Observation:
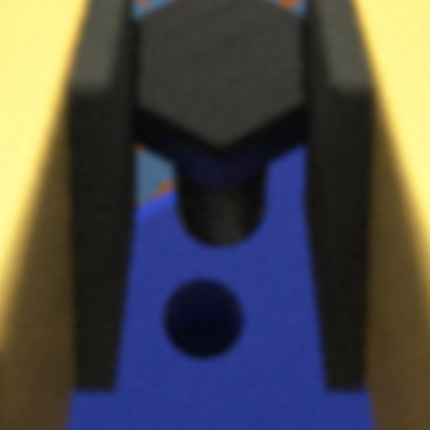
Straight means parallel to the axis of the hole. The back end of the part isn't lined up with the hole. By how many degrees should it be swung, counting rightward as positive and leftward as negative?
+2°
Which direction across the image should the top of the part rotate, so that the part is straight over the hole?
Right
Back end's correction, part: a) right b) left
a
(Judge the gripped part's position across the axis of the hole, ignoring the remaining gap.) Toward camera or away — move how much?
2 mm toward the camera.
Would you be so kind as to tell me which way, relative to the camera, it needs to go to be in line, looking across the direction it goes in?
Toward the camera
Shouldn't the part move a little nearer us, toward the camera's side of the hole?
Yes
